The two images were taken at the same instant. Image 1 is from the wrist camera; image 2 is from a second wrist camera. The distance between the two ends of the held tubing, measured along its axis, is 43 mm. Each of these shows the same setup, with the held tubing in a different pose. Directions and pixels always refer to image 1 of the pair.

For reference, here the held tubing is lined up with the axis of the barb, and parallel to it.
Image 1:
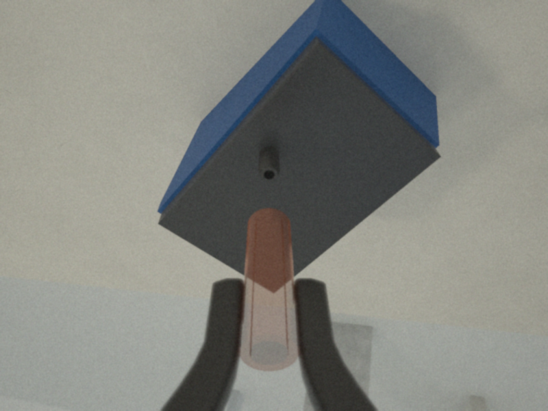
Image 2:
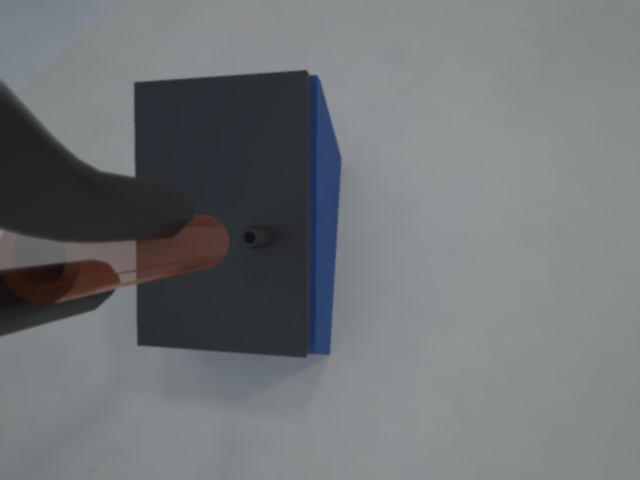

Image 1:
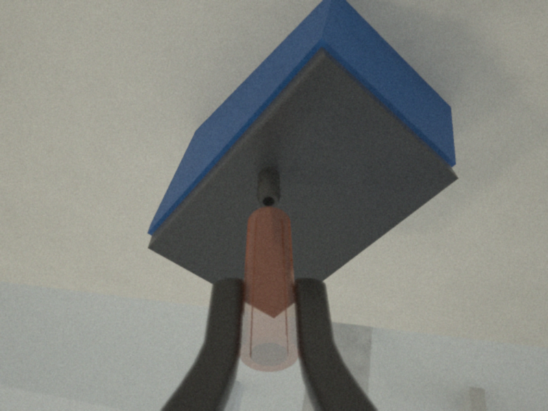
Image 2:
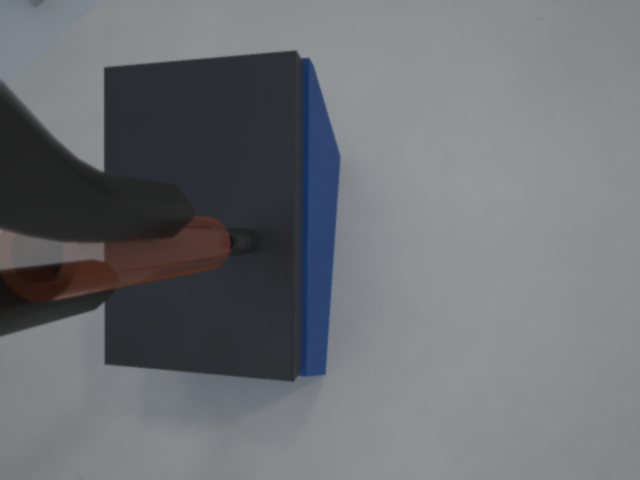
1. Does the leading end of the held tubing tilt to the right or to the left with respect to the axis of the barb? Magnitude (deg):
0°

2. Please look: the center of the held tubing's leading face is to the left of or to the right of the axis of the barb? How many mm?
right, 0.1 mm

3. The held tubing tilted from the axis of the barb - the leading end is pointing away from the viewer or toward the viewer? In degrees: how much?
0°

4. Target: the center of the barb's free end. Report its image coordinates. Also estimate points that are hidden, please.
(268, 201)

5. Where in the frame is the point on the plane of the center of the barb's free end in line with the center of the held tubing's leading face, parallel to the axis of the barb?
(269, 201)

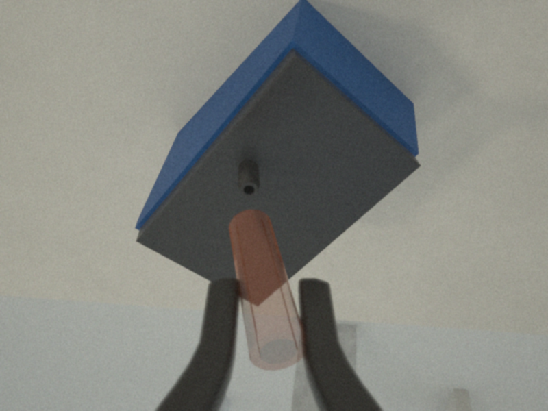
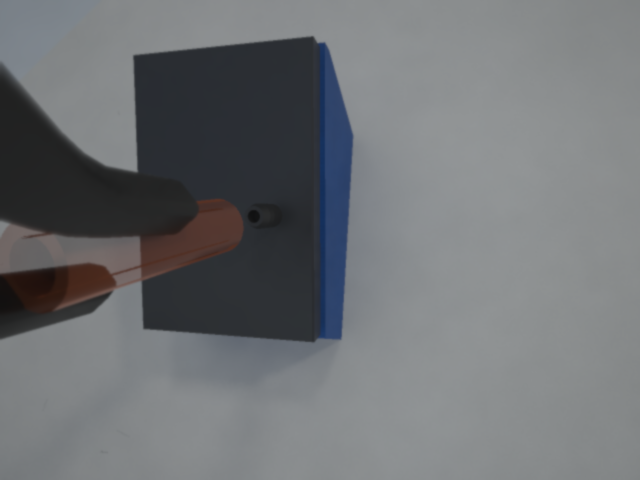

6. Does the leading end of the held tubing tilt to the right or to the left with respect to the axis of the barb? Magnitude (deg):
left, 7°

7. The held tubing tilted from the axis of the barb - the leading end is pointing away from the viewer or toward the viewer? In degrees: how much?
0°

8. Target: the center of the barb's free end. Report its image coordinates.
(249, 189)

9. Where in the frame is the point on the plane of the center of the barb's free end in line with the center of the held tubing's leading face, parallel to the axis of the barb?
(248, 184)
